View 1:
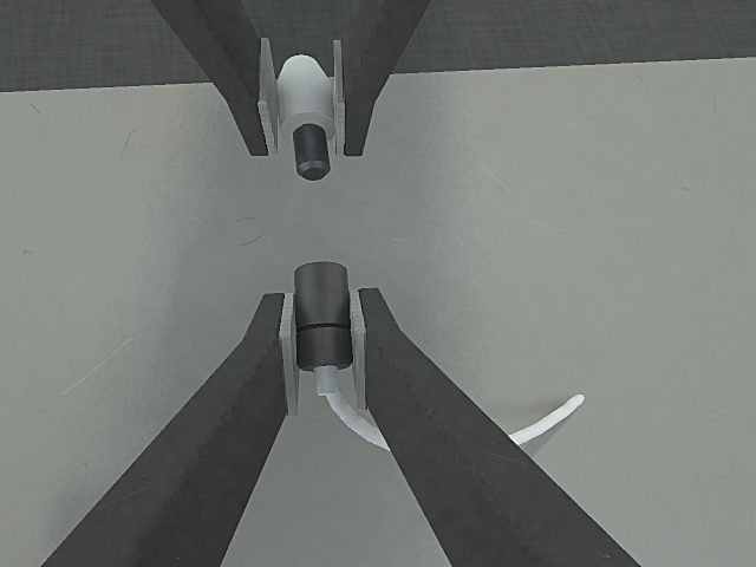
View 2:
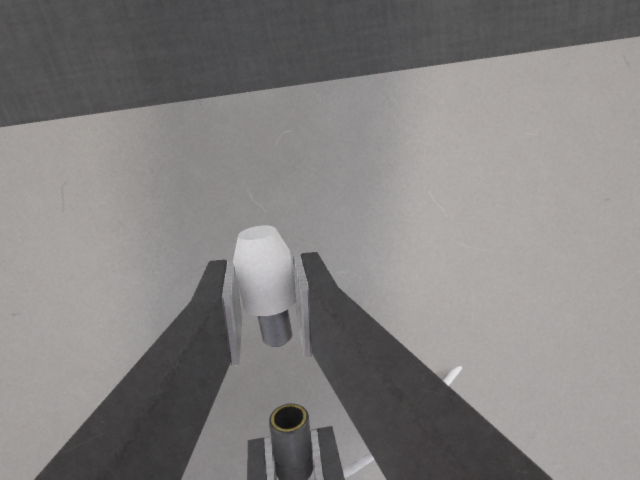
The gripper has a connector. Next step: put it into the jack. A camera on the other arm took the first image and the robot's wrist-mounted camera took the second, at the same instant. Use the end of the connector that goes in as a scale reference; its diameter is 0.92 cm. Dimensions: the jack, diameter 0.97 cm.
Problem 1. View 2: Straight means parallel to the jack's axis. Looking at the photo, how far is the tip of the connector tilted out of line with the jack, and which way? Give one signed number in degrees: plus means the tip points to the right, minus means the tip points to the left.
4°
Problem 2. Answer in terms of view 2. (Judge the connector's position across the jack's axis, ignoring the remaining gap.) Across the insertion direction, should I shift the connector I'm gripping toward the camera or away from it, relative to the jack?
I should shift it toward the camera.
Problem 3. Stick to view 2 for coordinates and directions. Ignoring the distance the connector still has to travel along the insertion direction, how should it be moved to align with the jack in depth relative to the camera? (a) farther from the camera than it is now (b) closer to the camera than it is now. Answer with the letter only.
b
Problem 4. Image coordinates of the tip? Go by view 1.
(314, 174)
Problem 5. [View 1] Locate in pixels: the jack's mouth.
(320, 270)
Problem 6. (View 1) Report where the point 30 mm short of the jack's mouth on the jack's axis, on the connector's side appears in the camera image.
(315, 165)
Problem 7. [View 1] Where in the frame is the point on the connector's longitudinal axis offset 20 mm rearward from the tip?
(306, 112)
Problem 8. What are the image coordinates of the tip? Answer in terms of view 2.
(278, 340)
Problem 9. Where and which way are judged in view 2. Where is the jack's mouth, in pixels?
(288, 417)
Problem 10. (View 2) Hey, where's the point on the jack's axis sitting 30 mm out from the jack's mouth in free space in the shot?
(279, 340)
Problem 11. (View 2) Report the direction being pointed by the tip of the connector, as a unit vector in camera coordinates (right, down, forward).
[0.12, 0.92, 0.38]
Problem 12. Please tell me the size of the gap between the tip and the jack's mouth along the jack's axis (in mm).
28.6
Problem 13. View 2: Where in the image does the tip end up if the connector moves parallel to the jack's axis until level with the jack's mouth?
(286, 412)
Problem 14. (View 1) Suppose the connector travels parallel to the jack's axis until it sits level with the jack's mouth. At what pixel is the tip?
(318, 273)
